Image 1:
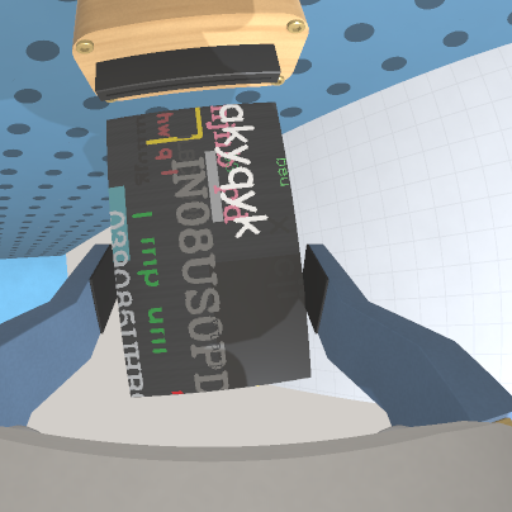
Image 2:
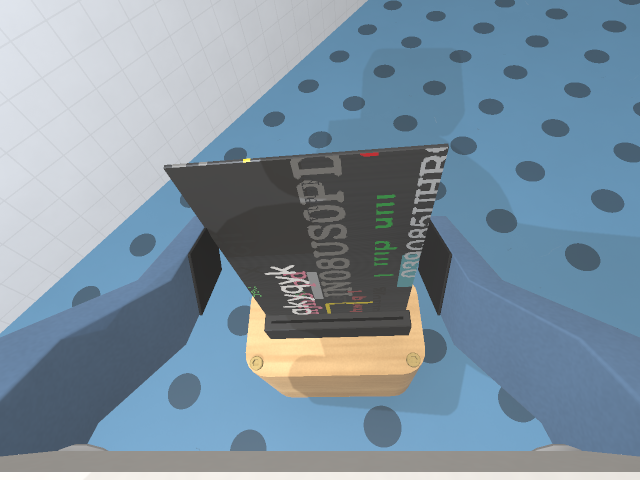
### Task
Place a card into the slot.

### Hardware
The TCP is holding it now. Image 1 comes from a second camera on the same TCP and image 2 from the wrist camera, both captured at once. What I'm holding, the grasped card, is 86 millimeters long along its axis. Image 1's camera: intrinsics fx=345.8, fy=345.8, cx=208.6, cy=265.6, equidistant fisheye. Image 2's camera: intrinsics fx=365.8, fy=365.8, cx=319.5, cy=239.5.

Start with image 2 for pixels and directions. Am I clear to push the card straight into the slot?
Yes. It's lined up and straight, so guide it straight in.
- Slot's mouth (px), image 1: [188, 83]
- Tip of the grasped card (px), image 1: [190, 108]
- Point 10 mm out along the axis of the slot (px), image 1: [191, 109]
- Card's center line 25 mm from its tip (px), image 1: [198, 182]
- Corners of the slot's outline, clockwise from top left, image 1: [109, 94], [268, 77], [267, 79], [109, 96]
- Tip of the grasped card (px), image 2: [334, 312]
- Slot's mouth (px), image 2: [336, 320]
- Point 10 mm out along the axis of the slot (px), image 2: [334, 311]
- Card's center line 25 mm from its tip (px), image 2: [329, 286]
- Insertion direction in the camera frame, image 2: [0.11, 0.51, 0.85]
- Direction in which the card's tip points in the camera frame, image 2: [0.11, 0.51, 0.85]
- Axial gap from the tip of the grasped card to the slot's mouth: 9.6 mm
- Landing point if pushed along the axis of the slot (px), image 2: [336, 320]
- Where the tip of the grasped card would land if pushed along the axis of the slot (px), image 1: [188, 83]
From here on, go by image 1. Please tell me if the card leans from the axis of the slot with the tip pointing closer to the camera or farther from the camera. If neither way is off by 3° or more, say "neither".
neither
